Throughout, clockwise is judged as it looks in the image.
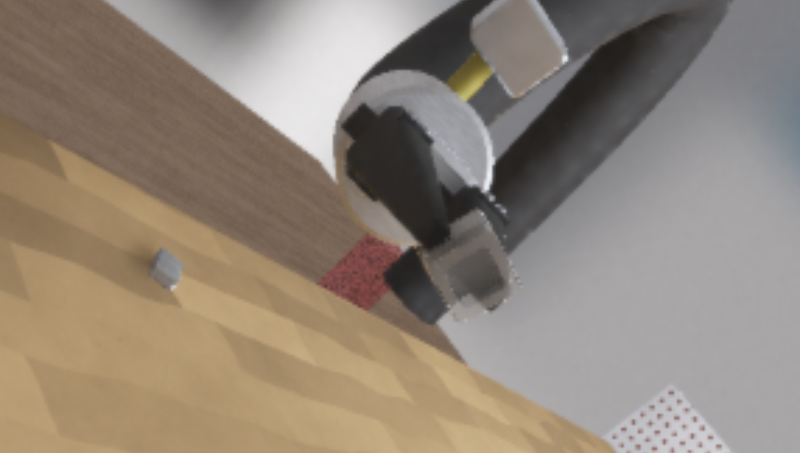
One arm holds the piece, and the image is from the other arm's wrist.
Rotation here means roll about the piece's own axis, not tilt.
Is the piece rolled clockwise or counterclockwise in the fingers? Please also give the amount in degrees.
Clockwise, 15°
